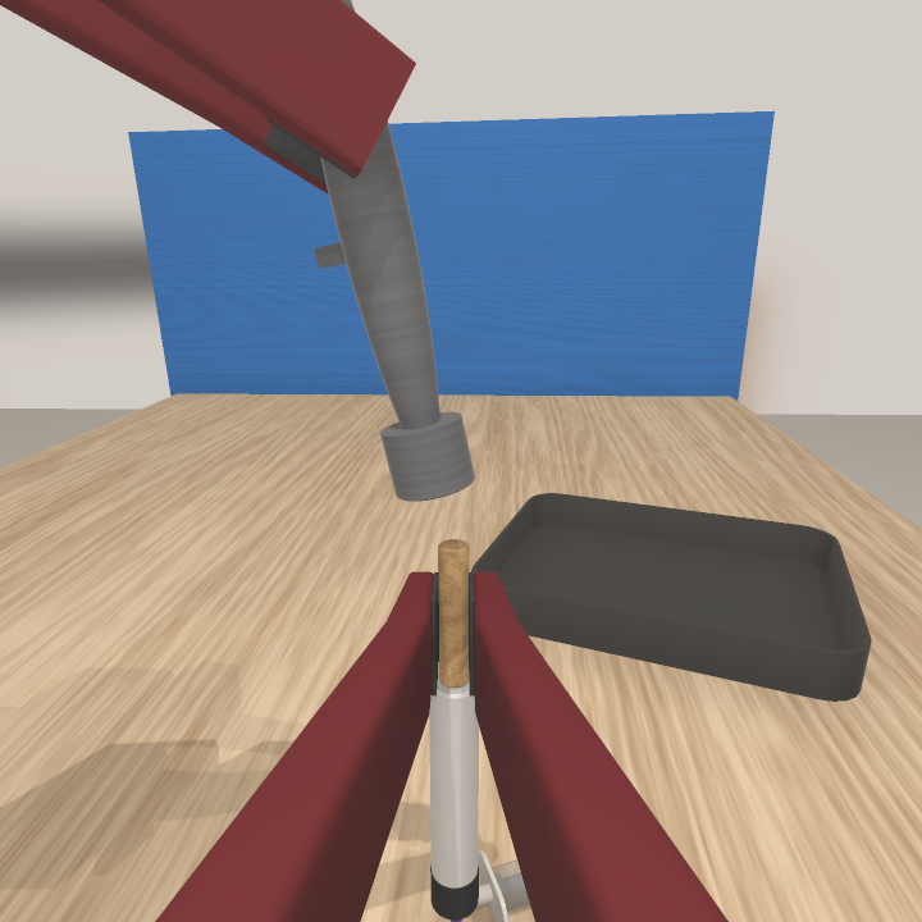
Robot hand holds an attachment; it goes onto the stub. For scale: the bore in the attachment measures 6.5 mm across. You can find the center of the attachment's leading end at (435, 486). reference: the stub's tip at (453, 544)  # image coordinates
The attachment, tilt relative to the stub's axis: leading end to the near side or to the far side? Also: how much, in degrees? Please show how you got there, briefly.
If it were straight, the attachment would be seen about 74° from end-on
It's seen about 73° from end-on
Its rear end leans 74 - 73 = 1° to the near side, so its leading end points to the far side
=> far side, 1°

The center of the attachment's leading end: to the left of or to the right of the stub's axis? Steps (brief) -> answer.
Leading end at (435, 486), stub at (453, 544)
Gap along the axis ≈ 12.0 mm
Pushed straight on, it lands at (436, 546)
Its miss has a component of 17.4 px left
Scale that way ≈ 5.18 px/mm
Offset = 17.4 / 5.18 = 3.4 mm
=> left

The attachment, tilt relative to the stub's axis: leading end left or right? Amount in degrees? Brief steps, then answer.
Leading end at (435, 486)
50 mm back along its center line: (370, 207)
If it were straight, that would be at (432, 201)
The difference has a component of 62.1 px left
At about 5.98 px/mm, that's 62.1 / 5.98 = 10.4 mm
Its rear end leans asin(10.4 / 50) = 12° that way, so its leading end points right
=> right, 12°

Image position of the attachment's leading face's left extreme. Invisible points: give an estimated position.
(396, 494)

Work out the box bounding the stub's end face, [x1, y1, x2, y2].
[440, 539, 467, 549]

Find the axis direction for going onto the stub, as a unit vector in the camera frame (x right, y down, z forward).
[0.00, 0.97, 0.25]
